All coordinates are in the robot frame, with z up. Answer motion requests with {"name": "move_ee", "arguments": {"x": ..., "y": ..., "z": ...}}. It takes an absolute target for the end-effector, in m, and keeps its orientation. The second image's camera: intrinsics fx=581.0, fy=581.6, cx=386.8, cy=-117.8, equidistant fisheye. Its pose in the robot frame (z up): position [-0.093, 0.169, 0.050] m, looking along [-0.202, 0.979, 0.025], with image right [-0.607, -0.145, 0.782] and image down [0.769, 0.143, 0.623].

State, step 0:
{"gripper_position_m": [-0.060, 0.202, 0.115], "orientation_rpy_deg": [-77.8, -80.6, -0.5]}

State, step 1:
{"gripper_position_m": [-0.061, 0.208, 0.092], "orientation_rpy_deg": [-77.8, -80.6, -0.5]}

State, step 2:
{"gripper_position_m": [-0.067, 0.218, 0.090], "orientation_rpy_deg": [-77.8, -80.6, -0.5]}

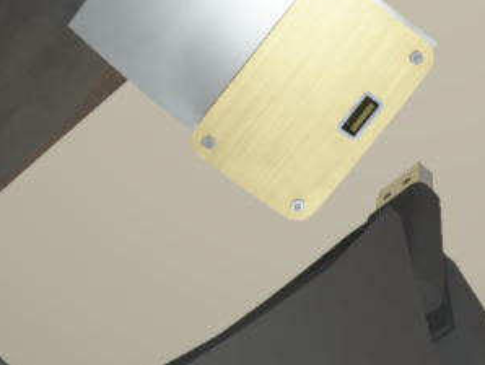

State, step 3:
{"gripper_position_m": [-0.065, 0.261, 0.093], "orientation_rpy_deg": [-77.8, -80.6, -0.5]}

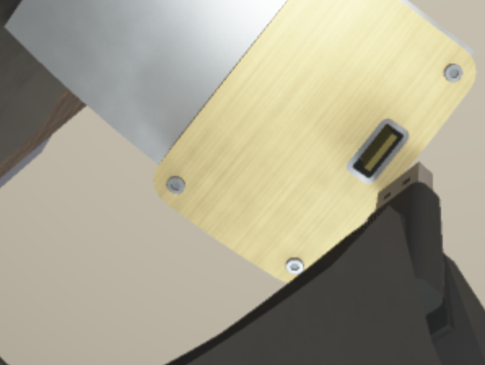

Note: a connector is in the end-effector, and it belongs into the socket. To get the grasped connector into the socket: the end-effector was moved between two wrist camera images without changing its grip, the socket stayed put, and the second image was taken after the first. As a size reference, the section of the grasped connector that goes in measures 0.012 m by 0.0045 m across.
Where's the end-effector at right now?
[-0.065, 0.261, 0.093]
